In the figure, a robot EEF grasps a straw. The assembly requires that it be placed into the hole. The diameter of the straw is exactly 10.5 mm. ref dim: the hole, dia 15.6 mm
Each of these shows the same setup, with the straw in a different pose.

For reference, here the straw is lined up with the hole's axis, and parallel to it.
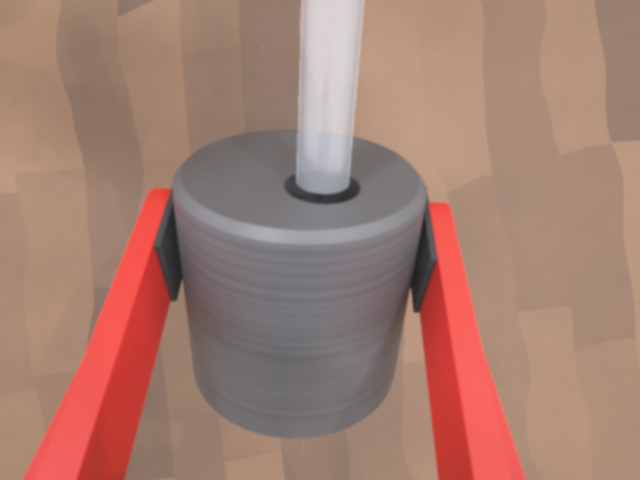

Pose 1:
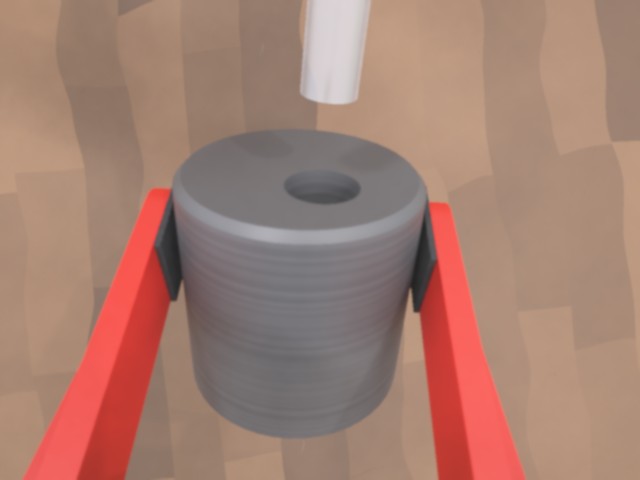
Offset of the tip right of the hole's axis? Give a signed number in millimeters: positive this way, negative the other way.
+0.2
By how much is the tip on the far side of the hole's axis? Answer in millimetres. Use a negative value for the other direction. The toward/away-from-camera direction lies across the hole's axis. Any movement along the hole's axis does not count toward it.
0.0
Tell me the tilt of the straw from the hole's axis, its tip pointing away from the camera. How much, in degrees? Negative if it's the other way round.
0
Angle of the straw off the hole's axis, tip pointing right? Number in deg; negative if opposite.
-3
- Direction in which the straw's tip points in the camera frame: [-0.10, 0.84, 0.54]

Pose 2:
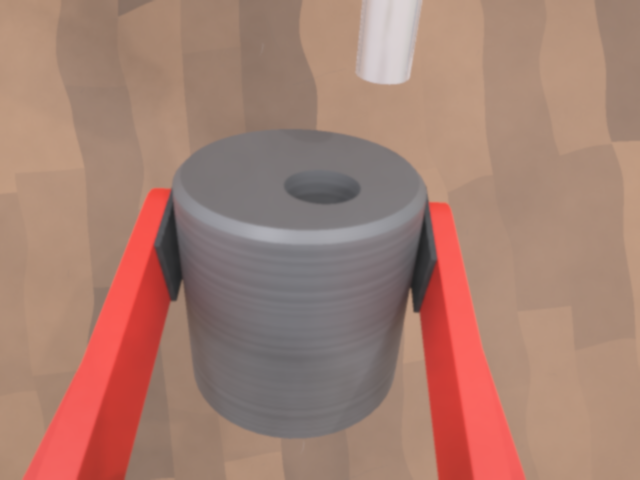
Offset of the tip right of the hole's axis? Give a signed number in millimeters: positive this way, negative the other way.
+10.0
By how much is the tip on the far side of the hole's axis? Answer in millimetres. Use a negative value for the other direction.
+9.1
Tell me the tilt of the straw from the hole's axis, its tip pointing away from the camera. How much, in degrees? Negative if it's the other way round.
+6
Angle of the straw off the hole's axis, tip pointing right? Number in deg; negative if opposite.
-1
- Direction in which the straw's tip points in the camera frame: [-0.05, 0.78, 0.62]

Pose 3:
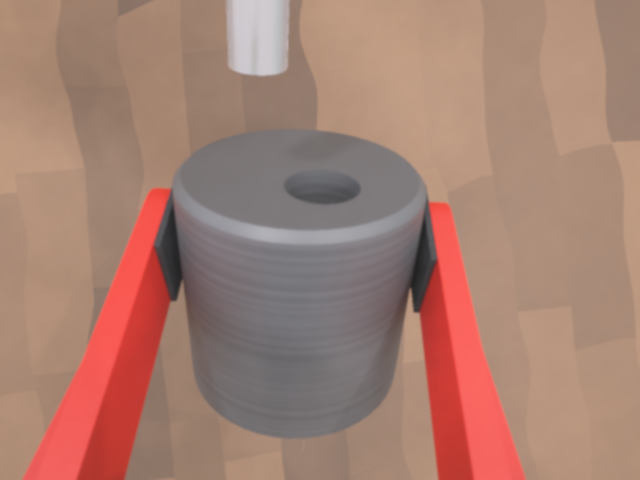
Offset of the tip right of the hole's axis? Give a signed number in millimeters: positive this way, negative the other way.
-12.7
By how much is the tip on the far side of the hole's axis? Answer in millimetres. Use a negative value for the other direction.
+2.0
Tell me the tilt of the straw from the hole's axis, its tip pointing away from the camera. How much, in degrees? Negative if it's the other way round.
+3
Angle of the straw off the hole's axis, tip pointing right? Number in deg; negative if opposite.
-1
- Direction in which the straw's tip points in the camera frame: [-0.07, 0.82, 0.57]

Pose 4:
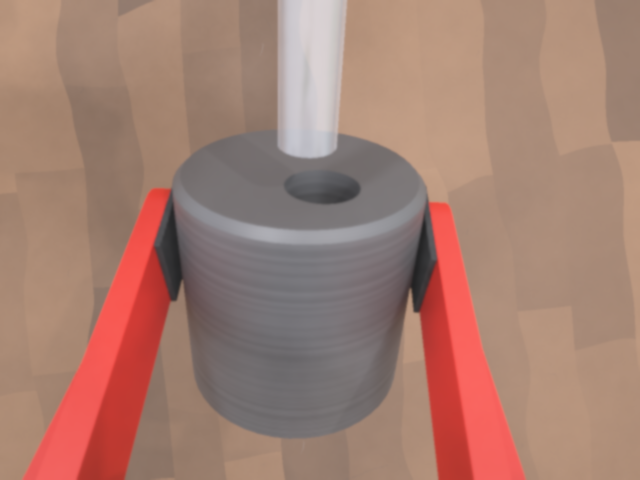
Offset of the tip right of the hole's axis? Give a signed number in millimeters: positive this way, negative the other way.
-3.2
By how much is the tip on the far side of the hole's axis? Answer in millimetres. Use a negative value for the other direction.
-6.8
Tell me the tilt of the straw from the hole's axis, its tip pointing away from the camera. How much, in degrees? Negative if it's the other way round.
+2
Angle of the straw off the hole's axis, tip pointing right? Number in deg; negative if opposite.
0
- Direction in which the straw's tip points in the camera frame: [-0.05, 0.82, 0.57]

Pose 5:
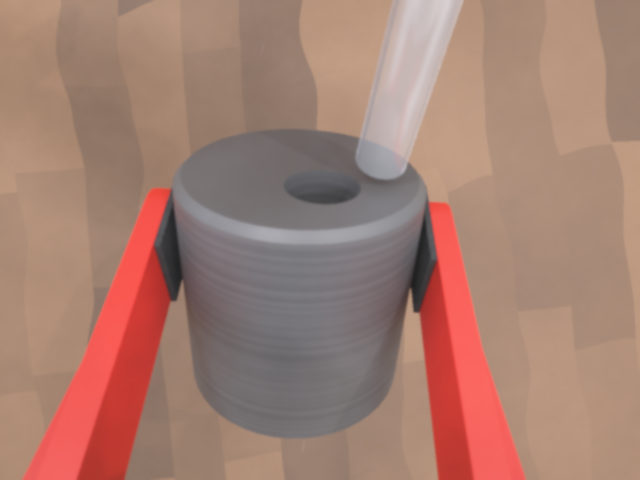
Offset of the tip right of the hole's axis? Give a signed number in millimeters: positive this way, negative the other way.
+11.4
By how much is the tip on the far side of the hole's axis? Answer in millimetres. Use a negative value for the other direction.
+5.6
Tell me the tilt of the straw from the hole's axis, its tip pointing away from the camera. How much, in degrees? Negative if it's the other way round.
+19
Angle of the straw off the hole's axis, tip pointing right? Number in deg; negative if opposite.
-6
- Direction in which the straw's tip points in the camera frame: [-0.13, 0.62, 0.78]

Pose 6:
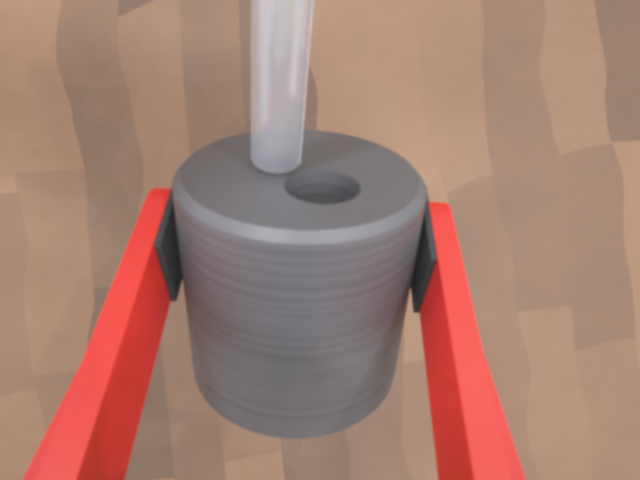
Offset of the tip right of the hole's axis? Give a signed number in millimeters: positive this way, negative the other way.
-9.7
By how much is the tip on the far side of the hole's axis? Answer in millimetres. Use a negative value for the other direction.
+8.7
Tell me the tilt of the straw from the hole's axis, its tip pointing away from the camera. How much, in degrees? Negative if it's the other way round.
+13
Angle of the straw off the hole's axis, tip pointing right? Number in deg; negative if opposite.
-2
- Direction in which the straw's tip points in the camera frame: [-0.10, 0.70, 0.71]
